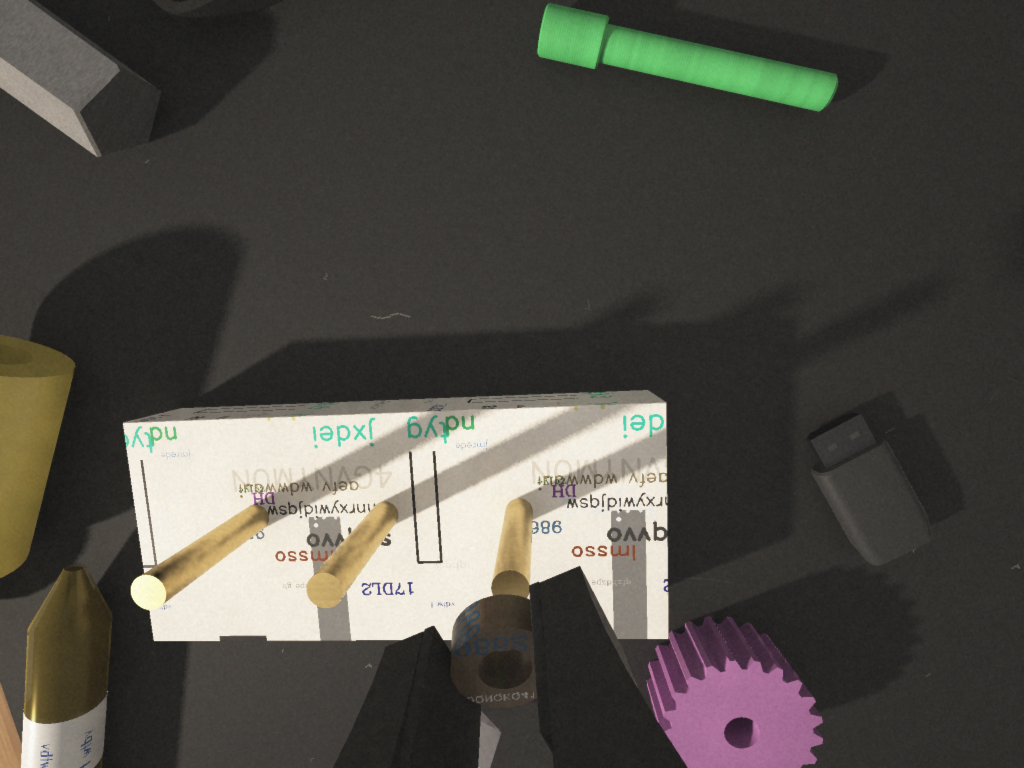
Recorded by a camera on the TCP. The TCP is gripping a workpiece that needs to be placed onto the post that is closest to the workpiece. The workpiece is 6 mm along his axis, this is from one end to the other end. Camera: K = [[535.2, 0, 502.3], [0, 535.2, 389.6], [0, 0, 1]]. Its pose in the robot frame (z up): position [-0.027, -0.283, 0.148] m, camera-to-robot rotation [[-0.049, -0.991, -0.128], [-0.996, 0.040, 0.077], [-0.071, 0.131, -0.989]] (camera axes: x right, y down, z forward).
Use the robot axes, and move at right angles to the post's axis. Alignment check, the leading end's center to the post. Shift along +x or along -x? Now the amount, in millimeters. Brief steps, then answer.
Move right ≈ 0.4 mm, along [-0.16, -0.99, 0.00]
Move to the far side ≈ 0.8 mm, along [-0.99, 0.16, 0.00]
x: 0.4 × -0.16 + 0.8 × -0.99 = -0.9 mm
So: -x, 0.9 mm
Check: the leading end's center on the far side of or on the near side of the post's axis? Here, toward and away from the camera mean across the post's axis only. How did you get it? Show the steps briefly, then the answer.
Leading end at x=502, y=632, post at x=510, y=588
Gap along the axis ≈ 14.6 mm
Pushed straight on, it lands at x=508, y=583
Its miss has a component of 4.2 px to the near side
Scale that way ≈ 5.39 px/mm
Offset = 4.2 / 5.39 = 0.8 mm
So: Near side
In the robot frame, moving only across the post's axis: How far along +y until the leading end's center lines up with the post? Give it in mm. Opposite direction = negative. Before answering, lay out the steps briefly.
Move right ≈ 0.4 mm, along [-0.16, -0.99, 0.00]
Move to the far side ≈ 0.8 mm, along [-0.99, 0.16, 0.00]
y: 0.4 × -0.99 + 0.8 × 0.16 = -0.3 mm
So: -0.3
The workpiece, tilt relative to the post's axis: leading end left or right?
Left
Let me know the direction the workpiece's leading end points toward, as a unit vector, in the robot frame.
[0.26, 0.11, -0.96]
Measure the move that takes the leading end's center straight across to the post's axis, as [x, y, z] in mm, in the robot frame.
[-0.8, -0.3, 0.0]
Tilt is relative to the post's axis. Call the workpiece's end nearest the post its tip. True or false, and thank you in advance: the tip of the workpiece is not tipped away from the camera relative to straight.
True
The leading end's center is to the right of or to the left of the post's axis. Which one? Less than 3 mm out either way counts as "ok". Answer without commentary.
ok
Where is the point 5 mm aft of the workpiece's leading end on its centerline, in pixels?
x=504, y=661
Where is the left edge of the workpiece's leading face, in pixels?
x=452, y=631
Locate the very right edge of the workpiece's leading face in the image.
x=552, y=633
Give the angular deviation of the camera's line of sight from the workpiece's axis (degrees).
47°
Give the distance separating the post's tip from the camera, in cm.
10.0 cm
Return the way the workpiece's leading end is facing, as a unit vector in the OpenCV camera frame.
[-0.06, -0.38, 0.92]
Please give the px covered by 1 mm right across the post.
5.7
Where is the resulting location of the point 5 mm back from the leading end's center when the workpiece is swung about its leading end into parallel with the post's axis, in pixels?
x=500, y=653
